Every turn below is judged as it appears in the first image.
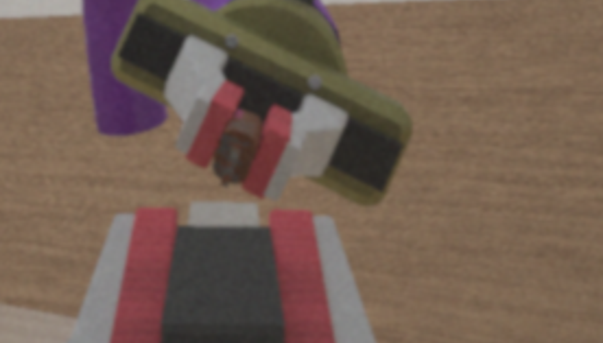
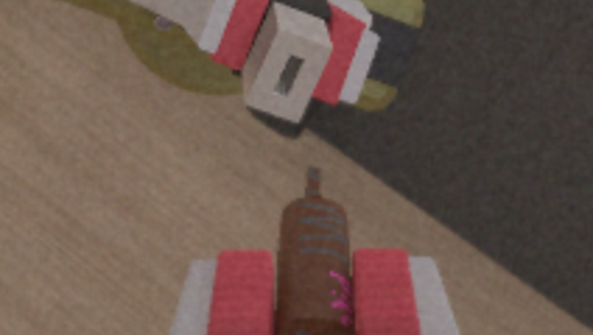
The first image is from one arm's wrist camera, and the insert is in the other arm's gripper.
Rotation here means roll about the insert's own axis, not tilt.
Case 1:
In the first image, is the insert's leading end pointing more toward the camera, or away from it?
toward
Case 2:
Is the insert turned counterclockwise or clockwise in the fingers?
counterclockwise
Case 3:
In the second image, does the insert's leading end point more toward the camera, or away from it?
away
